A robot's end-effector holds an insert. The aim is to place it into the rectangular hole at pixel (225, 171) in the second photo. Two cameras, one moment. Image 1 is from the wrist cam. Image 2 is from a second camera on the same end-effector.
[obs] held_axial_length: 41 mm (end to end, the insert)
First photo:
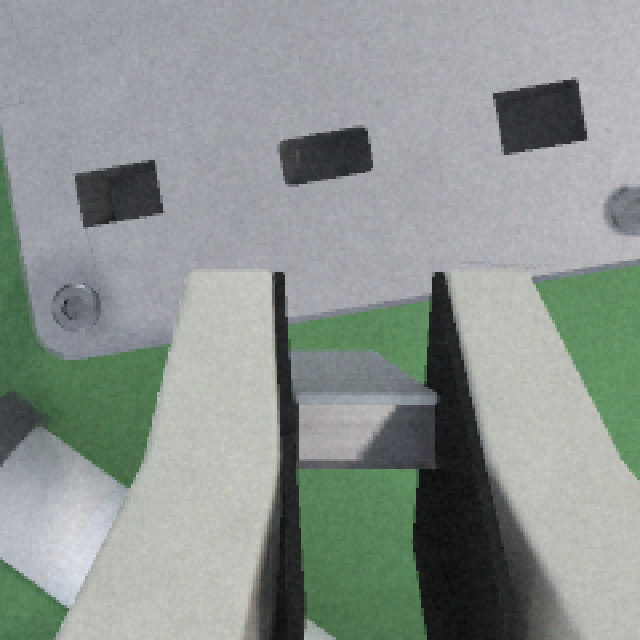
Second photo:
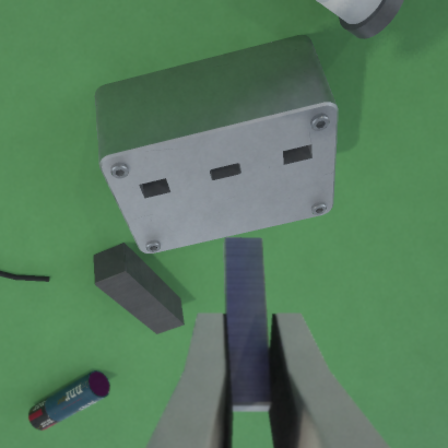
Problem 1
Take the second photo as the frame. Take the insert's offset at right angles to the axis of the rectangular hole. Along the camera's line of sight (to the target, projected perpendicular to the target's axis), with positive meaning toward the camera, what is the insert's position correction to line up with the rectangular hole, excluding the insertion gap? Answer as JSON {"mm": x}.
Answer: {"mm": -19.7}
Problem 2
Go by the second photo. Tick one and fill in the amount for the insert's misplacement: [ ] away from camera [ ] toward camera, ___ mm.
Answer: Toward camera, 19.7 mm
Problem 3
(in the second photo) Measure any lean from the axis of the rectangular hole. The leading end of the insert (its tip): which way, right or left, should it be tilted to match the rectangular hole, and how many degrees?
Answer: Left, 8°
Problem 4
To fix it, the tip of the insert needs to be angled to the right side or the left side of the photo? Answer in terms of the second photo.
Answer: It needs to be angled to the left side.
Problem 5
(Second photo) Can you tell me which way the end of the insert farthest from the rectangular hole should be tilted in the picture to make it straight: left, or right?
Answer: Right
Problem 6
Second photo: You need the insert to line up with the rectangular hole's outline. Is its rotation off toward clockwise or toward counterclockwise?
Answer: It's off toward clockwise.
